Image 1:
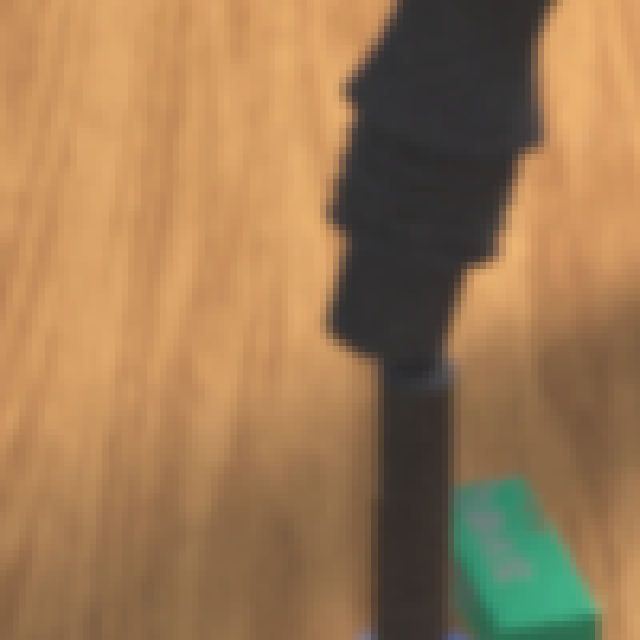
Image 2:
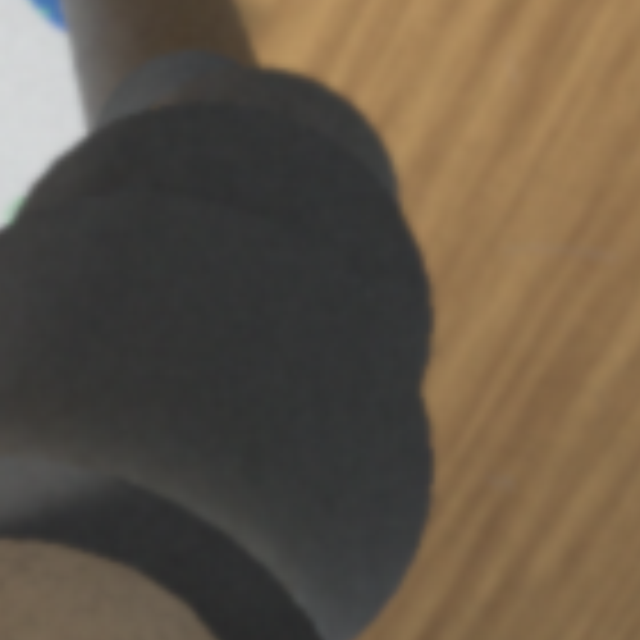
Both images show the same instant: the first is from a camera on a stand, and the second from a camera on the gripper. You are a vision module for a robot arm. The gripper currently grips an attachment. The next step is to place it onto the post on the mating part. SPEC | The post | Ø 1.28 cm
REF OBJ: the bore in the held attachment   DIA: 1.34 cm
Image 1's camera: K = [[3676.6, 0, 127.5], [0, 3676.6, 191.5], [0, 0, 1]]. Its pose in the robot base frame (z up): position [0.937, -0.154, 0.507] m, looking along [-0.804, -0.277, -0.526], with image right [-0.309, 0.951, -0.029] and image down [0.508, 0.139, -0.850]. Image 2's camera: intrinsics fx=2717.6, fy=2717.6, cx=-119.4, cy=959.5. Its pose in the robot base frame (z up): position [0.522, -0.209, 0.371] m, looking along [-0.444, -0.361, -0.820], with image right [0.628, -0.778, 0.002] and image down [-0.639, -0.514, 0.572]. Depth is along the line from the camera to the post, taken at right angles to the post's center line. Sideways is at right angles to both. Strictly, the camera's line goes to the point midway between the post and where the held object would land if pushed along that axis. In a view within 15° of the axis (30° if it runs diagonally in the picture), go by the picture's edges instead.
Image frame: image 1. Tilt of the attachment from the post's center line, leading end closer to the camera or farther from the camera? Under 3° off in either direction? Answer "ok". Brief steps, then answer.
If it were straight, the attachment would be seen about 56° from end-on
It's seen about 65° from end-on
Its tail end leans 65 - 56 = 9° farther from the camera, so its leading end points closer to the camera
Answer: Closer
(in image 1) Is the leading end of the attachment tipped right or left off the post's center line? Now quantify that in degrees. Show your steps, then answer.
Leading end at (384, 337)
50 mm back along its center line: (463, 36)
If it were straight, that would be at (387, 49)
The difference has a component of 76.1 px right
At about 6.92 px/mm, that's 76.1 / 6.92 = 11.0 mm
Its tail end leans asin(11.0 / 50) = 13° that way, so its leading end points left
Answer: Left, 13°
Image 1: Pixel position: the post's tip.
(416, 358)
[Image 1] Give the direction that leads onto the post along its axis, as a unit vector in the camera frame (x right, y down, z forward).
[0.03, 0.85, 0.53]
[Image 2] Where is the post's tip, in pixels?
(189, 156)
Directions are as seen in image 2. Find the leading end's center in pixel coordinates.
(255, 209)
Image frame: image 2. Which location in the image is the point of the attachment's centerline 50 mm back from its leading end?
(107, 568)
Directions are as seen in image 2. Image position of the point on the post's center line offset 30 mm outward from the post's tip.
(239, 327)
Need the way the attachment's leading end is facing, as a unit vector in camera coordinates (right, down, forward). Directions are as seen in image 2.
[0.26, -0.59, 0.77]
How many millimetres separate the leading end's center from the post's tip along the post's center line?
3.4 mm
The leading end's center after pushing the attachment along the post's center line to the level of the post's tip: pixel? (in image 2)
(249, 191)
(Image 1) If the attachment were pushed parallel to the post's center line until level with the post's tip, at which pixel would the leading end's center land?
(384, 356)
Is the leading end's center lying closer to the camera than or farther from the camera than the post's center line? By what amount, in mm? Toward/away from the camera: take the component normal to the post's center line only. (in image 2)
Farther, 3.7 mm
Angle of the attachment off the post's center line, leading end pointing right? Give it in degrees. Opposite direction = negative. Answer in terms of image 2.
+15
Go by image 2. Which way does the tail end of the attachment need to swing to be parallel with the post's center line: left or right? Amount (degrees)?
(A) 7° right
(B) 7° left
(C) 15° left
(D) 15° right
D
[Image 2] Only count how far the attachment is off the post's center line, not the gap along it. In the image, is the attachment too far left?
No
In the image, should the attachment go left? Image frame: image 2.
Yes
